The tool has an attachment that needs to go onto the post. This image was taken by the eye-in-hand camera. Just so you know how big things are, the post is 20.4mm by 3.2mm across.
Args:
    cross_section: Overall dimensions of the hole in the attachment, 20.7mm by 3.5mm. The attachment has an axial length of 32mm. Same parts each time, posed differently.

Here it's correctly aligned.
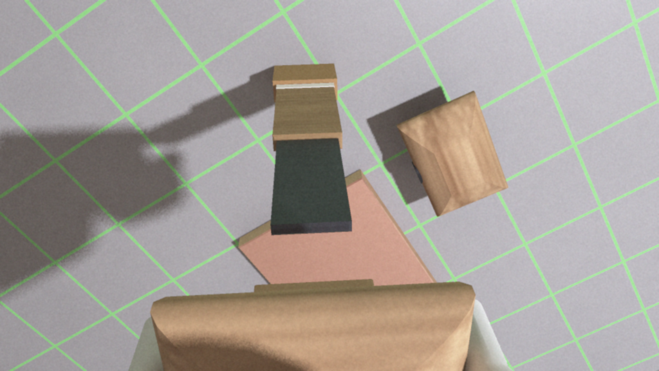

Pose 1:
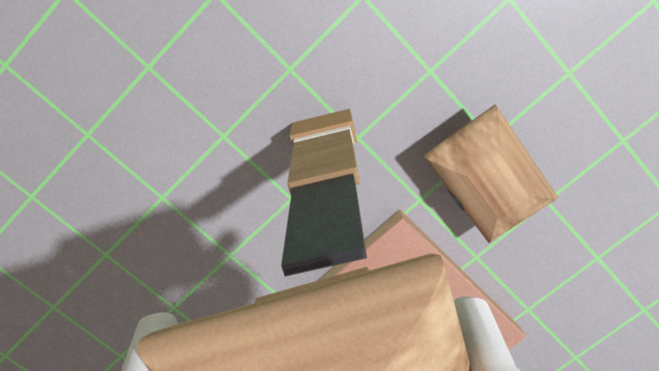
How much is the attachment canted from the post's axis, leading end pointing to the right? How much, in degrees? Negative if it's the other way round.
-2.5
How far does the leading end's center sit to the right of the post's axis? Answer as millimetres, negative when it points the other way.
-2
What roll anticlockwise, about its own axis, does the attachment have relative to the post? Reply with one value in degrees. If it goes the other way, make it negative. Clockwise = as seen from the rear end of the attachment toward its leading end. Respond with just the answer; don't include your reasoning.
3.7

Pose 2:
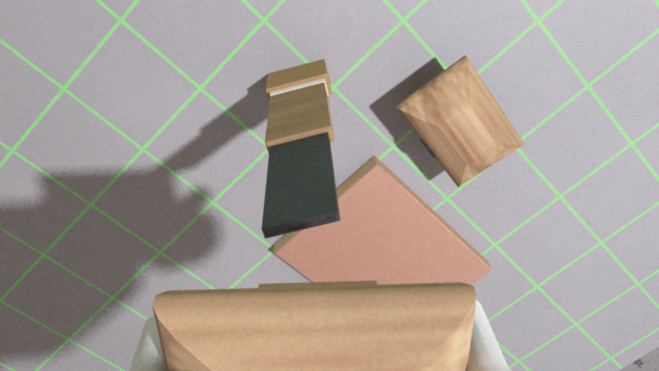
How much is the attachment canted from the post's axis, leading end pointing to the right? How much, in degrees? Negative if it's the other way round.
2.1
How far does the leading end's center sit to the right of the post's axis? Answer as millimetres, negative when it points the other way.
4
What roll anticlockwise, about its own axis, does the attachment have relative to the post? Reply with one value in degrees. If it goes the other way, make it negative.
-12.8
